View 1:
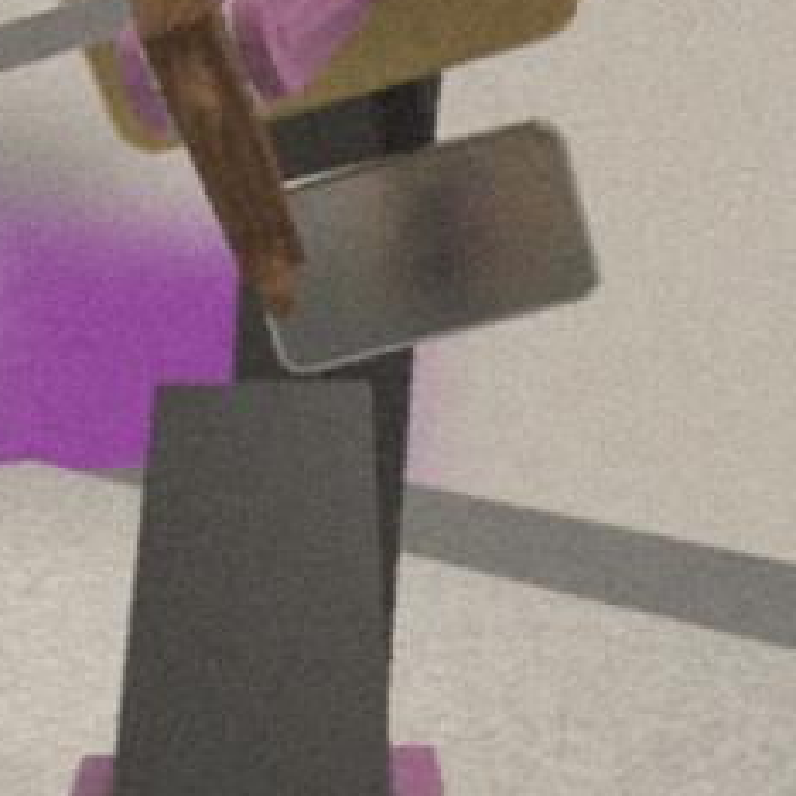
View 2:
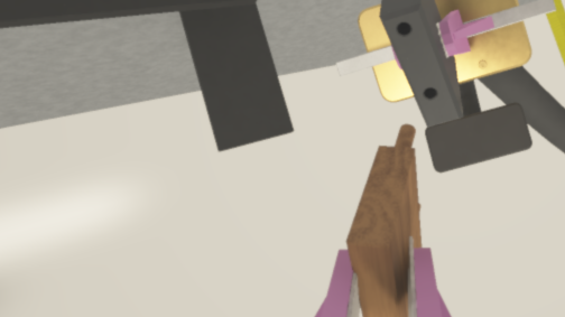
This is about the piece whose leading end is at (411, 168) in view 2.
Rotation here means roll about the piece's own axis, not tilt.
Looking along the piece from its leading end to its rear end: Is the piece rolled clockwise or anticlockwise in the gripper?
Clockwise
